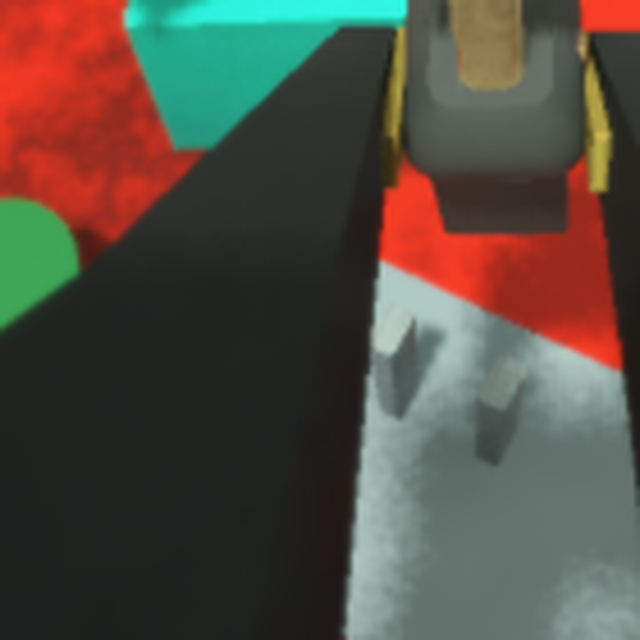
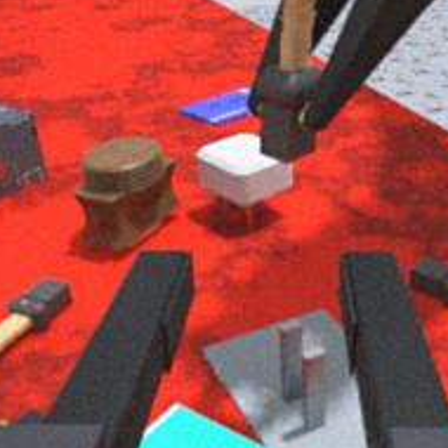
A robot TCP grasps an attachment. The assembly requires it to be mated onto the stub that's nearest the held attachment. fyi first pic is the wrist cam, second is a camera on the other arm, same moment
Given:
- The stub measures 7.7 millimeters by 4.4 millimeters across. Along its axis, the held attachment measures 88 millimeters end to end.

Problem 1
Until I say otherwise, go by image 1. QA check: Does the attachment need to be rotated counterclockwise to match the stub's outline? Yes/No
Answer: No
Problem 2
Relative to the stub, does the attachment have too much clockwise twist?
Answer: No.
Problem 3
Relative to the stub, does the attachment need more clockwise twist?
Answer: Yes.
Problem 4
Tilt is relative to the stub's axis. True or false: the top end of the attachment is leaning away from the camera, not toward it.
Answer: False
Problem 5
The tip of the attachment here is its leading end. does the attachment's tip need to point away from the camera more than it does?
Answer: no
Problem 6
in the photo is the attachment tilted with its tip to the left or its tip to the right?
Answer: right
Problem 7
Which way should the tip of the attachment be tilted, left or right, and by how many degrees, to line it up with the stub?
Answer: Left, 4.1 degrees
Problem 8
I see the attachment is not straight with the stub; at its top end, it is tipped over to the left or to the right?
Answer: It is tipped to the left.
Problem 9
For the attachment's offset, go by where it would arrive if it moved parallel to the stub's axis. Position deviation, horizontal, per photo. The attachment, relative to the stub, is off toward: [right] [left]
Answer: Left
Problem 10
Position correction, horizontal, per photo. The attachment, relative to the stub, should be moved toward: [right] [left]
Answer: Right
